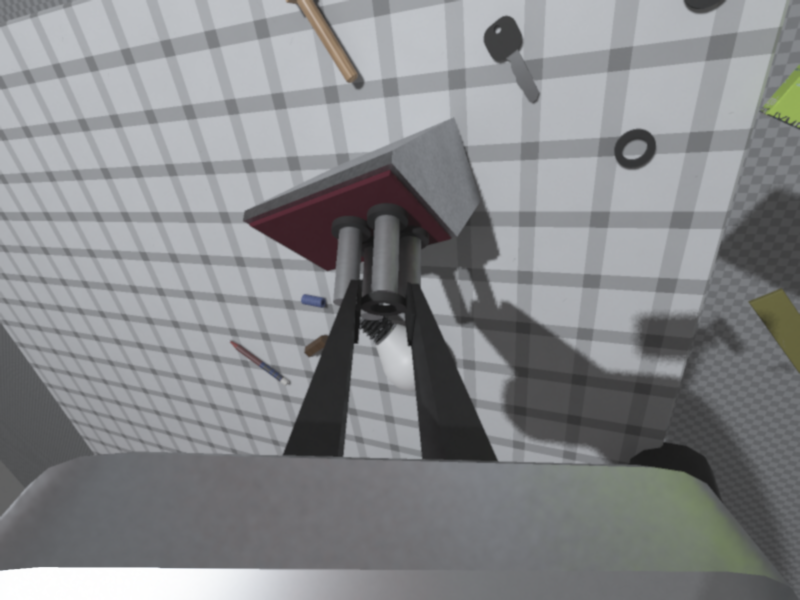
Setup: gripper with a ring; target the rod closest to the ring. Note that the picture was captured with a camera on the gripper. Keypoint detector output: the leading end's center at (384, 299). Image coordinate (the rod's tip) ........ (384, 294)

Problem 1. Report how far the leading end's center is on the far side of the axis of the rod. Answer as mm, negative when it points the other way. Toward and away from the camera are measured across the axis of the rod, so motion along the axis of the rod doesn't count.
0.0

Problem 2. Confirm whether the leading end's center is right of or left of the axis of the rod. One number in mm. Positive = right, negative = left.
0.0
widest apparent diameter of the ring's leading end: 45 px
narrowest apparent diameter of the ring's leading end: 16 px
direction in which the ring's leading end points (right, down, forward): [0.03, -0.93, 0.37]
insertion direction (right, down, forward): [0.03, -0.93, 0.37]

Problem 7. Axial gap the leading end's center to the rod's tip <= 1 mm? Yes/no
no
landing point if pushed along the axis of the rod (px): (384, 294)
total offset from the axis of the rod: 0.1 mm
